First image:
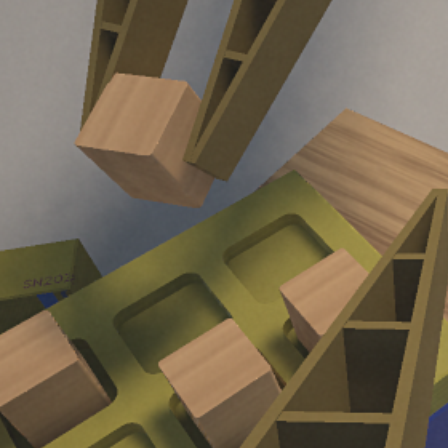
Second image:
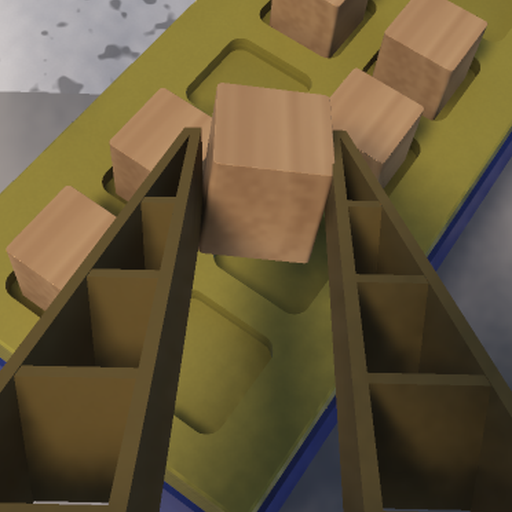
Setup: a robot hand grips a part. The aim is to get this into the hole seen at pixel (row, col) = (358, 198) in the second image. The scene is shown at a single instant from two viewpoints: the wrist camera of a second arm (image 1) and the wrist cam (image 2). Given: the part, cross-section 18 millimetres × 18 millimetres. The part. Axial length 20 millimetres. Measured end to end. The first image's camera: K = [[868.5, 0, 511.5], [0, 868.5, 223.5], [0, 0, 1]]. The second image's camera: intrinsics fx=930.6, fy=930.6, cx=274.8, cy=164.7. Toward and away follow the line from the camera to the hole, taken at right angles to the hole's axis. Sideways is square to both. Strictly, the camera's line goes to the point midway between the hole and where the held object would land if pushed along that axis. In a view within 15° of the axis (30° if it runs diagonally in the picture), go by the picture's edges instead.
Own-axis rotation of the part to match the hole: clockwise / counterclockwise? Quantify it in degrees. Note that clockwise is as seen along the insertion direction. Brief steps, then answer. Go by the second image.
Across its leading end, its midline runs from (200, 210) to (307, 222)
Matched to the hole, that would run from (210, 190) to (299, 243)
So it's rolled about 33° counterclockwise
Final answer: 33 degrees clockwise

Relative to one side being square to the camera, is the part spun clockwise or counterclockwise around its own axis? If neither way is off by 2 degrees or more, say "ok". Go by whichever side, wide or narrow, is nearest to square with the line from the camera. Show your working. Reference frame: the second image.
Across its leading end, its midline runs from (200, 210) to (307, 222)
Square to the camera, that would run from (201, 204) to (307, 228)
So it's rolled about 9° counterclockwise
Final answer: counterclockwise

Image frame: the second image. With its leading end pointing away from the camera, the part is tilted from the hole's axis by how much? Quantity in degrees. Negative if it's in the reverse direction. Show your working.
If it were straight, the part would be seen about 29° from end-on
It's seen about 42° from end-on
Its upper end leans 42 - 29 = 13° away from the camera, so its leading end points towards the camera
Final answer: -13

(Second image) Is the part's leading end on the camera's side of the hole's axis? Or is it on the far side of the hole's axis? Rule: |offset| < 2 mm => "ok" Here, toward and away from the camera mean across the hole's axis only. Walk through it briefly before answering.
The second image: leading end at (254, 216), hole at (198, 358)
The first image: leading end at (181, 167), hole at (279, 256)
Let g be the gap along the axis, d the offset away from the second image's camera, and s the offset to the right in the second image
s ≈ 7.9 mm
In the second image it looks 23.3 mm out along the axis: 0.34 g + 0.94 d - 0.06 s = 23.3
In the first image it looks 25.3 mm out along the axis: 0.66 g - 0.56 d + 0.5 s = 25.3
Solving: g = 41.2 mm, d = 10.4 mm
Final answer: far side

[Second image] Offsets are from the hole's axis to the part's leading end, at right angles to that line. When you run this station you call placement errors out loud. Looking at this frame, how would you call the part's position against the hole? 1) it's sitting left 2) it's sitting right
2

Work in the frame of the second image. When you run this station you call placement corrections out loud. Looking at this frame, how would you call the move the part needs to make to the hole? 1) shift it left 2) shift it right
1

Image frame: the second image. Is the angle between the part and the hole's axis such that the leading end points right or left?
left

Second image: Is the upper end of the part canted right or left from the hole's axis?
right
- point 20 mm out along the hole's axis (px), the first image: (260, 205)
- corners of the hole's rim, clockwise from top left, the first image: (216, 254), (293, 209), (341, 259), (262, 308)
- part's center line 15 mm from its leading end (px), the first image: (145, 128)
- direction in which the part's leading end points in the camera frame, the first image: [0.16, 0.48, 0.86]
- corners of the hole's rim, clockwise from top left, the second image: (186, 282), (280, 346), (210, 441), (113, 371)
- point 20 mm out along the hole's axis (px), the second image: (199, 320)
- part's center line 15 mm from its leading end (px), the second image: (268, 152)
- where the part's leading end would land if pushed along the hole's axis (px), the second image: (242, 312)
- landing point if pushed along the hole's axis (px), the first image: (231, 280)
